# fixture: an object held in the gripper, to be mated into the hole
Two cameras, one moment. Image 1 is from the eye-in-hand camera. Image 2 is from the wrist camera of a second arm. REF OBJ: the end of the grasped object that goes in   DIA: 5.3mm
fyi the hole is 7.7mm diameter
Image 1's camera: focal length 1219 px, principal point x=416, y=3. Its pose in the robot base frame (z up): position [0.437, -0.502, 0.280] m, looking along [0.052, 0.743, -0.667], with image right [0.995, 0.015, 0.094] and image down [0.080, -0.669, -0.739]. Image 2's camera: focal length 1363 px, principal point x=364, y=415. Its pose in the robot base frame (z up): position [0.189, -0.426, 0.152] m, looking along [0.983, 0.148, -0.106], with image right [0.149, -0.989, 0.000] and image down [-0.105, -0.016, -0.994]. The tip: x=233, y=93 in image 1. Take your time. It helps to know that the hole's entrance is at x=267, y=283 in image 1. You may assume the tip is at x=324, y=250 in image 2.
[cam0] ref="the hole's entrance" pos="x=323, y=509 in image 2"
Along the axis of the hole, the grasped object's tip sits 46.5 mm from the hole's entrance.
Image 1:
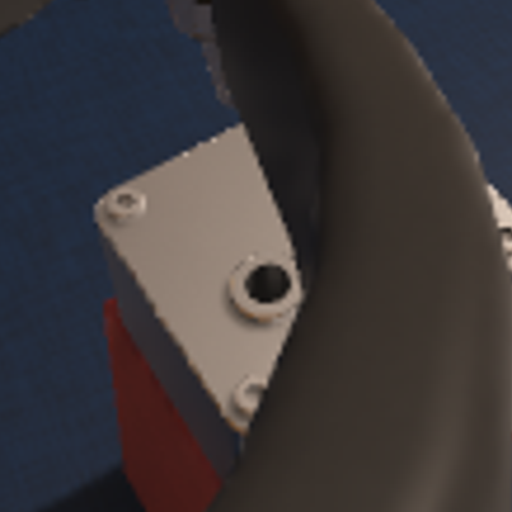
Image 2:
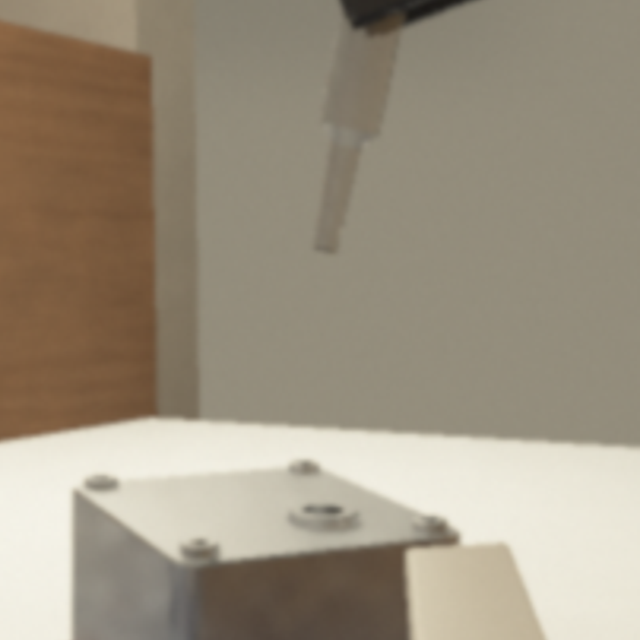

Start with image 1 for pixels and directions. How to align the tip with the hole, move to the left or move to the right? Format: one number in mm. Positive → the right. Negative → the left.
2
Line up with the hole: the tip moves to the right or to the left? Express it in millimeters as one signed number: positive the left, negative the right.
-2
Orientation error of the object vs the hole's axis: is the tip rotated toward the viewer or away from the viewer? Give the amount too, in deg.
10 deg away
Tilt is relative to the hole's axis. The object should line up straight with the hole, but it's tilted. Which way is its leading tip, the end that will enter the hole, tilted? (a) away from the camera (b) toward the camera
a
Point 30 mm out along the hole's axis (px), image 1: x=257, y=171
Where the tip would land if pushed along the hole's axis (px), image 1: x=253, y=278
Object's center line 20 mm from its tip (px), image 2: x=348, y=134
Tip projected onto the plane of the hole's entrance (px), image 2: x=316, y=512
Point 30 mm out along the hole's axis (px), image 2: x=328, y=344
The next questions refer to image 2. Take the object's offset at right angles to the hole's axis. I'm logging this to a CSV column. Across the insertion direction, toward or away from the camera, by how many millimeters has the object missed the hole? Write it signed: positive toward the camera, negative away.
2
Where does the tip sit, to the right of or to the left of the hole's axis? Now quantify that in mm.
1 mm left
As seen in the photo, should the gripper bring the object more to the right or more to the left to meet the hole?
It should bring it more to the right.
